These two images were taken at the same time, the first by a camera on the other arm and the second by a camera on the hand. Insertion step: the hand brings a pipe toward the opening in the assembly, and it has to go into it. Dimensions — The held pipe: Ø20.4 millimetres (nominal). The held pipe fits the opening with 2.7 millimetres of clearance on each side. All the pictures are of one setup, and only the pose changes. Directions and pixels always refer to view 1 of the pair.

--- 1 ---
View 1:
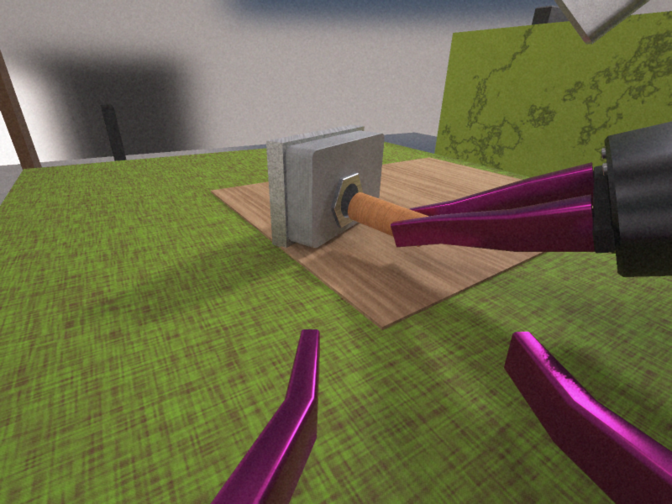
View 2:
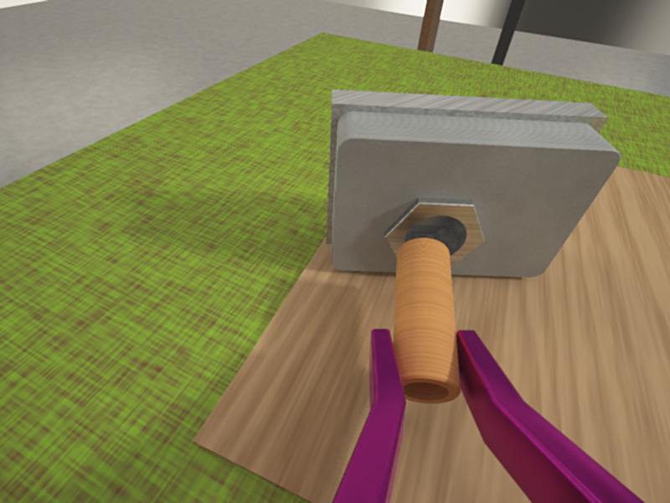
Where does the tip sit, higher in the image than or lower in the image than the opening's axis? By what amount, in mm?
3 mm lower
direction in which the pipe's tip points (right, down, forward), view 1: [-0.74, -0.38, 0.55]

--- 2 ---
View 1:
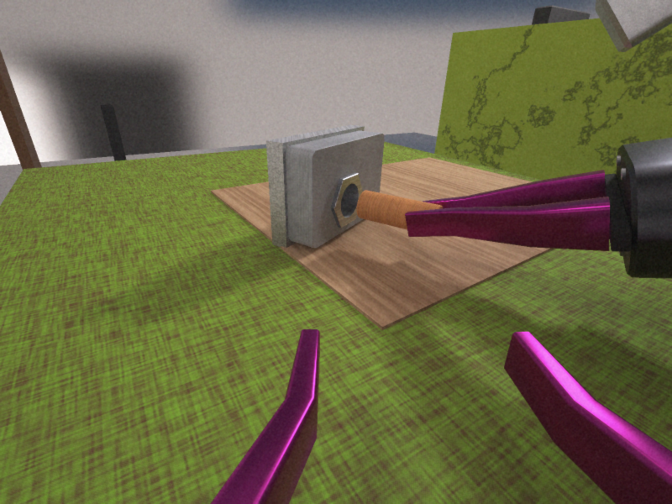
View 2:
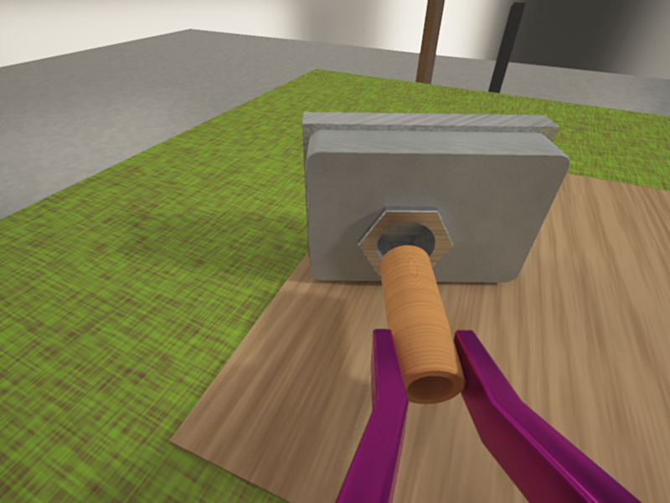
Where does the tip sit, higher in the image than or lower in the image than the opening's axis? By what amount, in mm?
0 mm
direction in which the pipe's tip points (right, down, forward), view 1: [-0.83, -0.27, 0.49]

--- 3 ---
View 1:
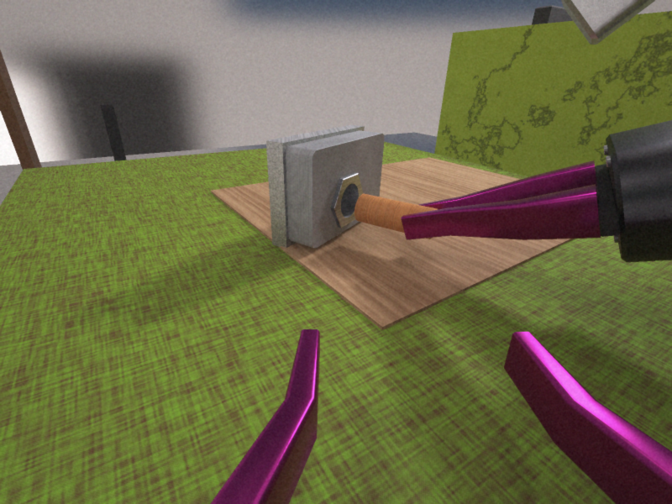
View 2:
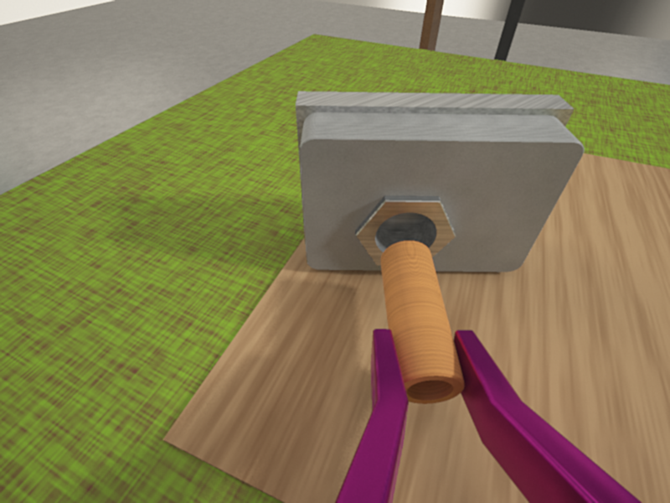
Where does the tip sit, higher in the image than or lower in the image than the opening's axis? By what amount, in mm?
3 mm lower
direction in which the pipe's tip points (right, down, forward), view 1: [-0.83, -0.27, 0.49]

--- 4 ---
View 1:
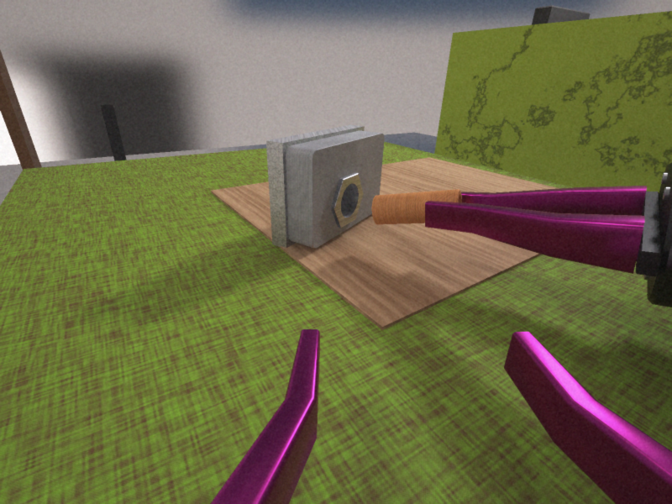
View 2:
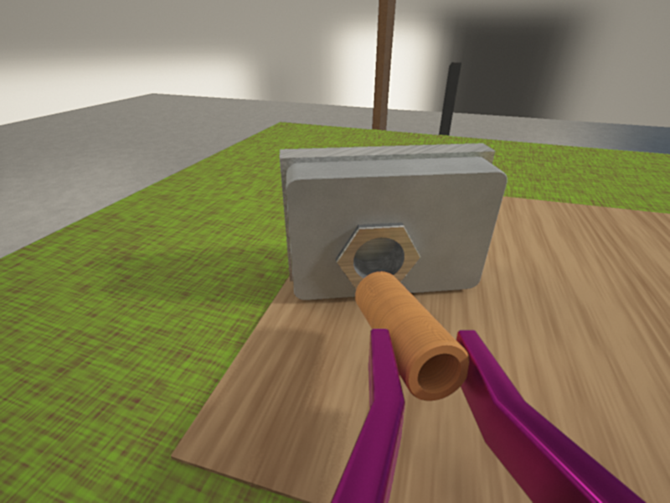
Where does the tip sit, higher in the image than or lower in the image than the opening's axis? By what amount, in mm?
2 mm lower
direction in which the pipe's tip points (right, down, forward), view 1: [-0.87, -0.01, 0.49]
